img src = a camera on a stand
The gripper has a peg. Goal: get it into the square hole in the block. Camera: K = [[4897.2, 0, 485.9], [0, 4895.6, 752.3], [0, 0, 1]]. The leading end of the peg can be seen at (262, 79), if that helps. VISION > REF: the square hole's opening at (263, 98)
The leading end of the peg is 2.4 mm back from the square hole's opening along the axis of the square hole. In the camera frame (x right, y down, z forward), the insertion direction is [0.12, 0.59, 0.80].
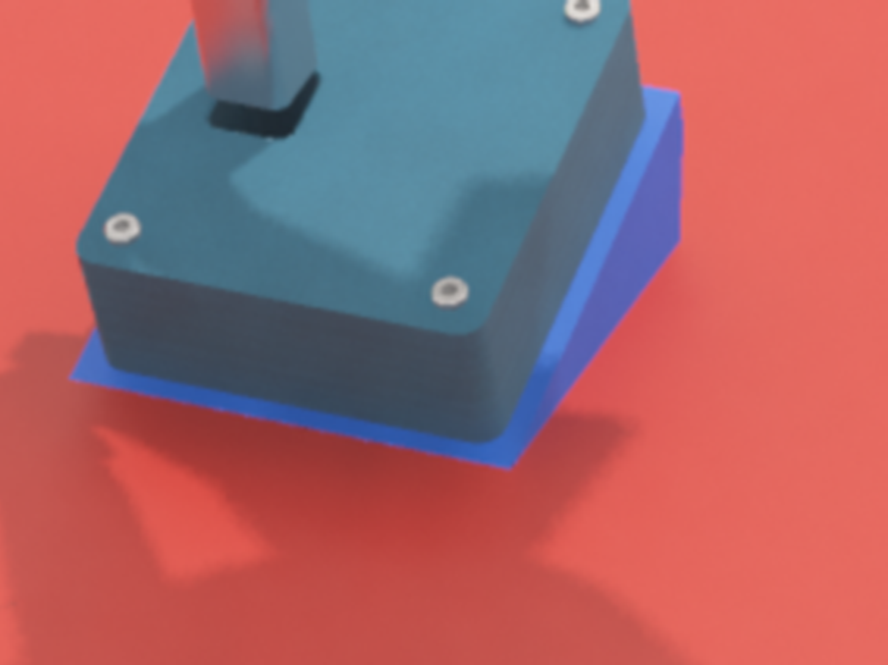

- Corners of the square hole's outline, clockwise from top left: (237, 57), (322, 73), (289, 139), (203, 123)
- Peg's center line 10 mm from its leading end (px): (251, 14)
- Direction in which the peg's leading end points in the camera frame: [0.10, 0.71, 0.70]
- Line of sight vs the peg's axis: 54 degrees
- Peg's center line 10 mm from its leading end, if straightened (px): (250, 22)
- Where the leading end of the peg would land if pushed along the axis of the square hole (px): (265, 92)
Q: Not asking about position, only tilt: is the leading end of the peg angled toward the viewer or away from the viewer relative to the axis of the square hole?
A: Toward
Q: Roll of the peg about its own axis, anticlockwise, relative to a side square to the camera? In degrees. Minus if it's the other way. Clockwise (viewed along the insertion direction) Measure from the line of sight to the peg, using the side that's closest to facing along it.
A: -32
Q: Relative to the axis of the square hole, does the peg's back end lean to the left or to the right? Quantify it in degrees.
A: Right, 2 degrees
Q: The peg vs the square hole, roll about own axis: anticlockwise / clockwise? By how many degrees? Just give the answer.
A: Clockwise, 3 degrees
